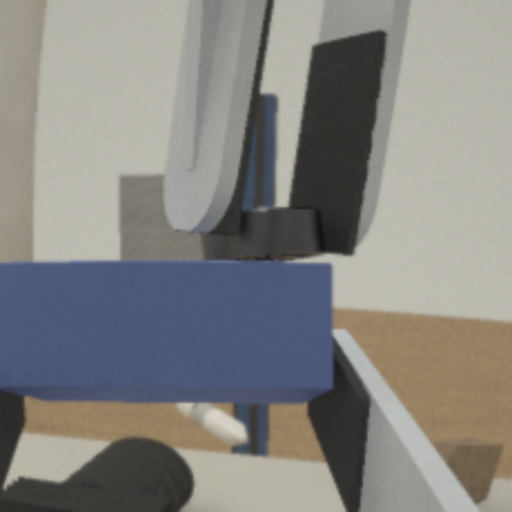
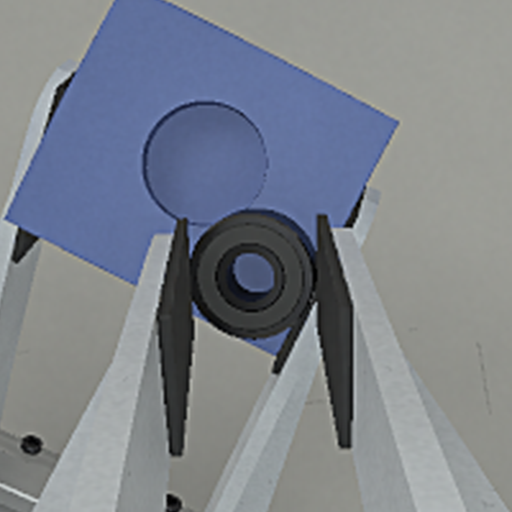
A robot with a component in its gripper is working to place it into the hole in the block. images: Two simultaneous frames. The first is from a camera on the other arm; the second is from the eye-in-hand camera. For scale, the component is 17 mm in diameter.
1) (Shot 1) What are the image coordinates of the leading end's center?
(263, 259)
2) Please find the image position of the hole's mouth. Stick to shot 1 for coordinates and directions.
(171, 289)
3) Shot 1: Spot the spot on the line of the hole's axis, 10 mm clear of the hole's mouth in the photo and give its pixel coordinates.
(173, 225)
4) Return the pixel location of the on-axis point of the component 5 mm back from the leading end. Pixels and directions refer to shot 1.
(260, 223)
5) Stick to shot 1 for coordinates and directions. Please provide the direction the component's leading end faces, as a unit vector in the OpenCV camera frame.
[0.09, 0.99, 0.13]
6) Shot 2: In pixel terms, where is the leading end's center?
(257, 269)
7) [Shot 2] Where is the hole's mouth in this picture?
(204, 163)
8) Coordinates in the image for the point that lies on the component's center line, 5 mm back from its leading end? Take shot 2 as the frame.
(251, 276)
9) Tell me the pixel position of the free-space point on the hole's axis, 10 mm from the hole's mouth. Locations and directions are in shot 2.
(200, 161)
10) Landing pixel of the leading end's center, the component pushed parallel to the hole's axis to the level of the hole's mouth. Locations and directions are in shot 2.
(257, 267)
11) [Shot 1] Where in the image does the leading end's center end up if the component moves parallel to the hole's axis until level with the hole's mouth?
(263, 277)
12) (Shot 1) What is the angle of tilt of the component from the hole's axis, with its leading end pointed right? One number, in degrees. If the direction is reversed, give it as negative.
+6
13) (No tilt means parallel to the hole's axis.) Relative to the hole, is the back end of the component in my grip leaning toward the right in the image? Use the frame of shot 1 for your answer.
No
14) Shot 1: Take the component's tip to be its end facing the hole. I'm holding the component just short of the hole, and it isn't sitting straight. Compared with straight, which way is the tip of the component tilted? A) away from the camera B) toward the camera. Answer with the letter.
A
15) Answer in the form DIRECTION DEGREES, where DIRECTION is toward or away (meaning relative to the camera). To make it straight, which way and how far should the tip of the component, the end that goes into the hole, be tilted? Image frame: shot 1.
toward 9
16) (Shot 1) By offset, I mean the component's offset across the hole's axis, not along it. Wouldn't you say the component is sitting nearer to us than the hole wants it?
Yes
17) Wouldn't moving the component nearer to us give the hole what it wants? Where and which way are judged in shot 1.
No
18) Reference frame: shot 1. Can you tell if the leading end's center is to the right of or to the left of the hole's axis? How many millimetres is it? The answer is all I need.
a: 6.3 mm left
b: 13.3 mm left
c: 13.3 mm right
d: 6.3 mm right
c
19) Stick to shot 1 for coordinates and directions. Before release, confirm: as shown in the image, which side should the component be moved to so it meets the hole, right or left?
Left
